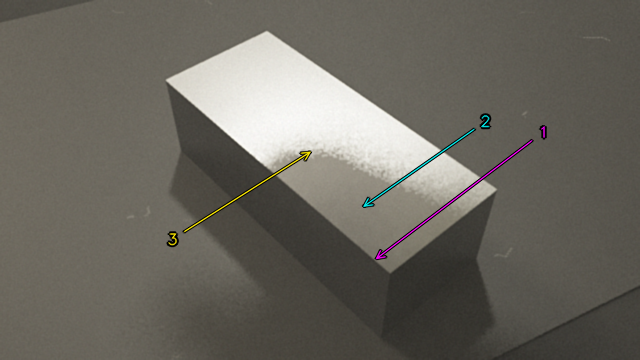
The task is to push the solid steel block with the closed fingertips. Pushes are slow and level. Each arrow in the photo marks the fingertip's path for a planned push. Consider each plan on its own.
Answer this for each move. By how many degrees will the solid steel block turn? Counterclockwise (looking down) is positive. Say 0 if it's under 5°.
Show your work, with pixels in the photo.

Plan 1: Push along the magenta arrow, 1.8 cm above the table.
Center of mass: [317, 167]
Path: [531, 140] to [376, 258]
Looking along the push, its line passes 3.6 cm left of the center of mass.
Pushing on the left turns it clockwise.
Answer: -40

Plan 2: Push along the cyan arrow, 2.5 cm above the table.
Center of mass: [317, 167]
Path: [474, 129] to [364, 206]
Looking along the push, its line passes 2.6 cm left of the center of mass.
Pushing on the left turns it clockwise.
Answer: -36
